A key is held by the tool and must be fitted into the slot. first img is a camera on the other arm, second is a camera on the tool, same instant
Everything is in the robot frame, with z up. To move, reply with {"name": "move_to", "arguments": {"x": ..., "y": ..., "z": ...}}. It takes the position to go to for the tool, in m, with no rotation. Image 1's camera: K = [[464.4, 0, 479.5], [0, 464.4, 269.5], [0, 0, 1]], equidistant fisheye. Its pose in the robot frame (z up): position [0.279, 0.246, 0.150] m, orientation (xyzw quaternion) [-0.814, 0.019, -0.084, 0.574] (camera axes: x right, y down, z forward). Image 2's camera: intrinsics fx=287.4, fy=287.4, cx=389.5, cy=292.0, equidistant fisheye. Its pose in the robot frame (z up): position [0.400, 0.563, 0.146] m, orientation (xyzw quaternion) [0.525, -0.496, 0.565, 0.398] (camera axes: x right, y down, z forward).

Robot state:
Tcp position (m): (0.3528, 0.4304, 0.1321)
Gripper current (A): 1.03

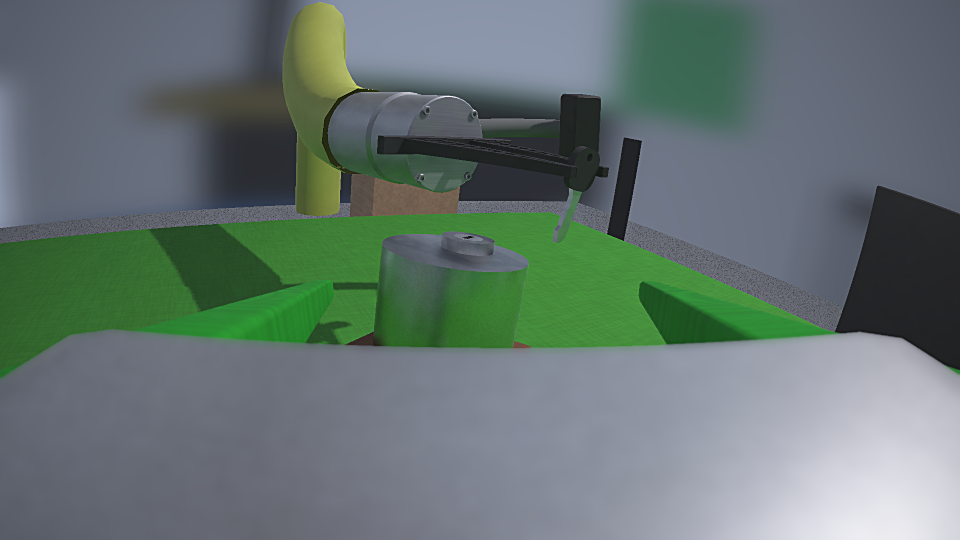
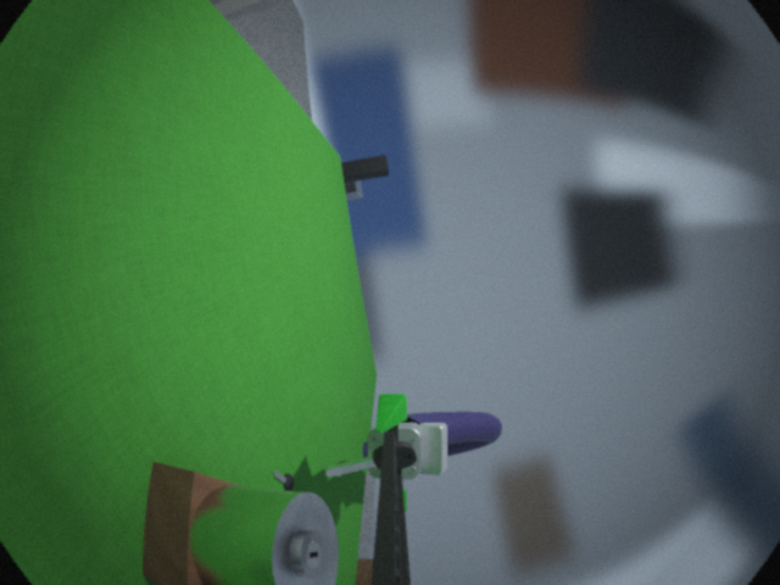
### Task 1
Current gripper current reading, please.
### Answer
1.03 A
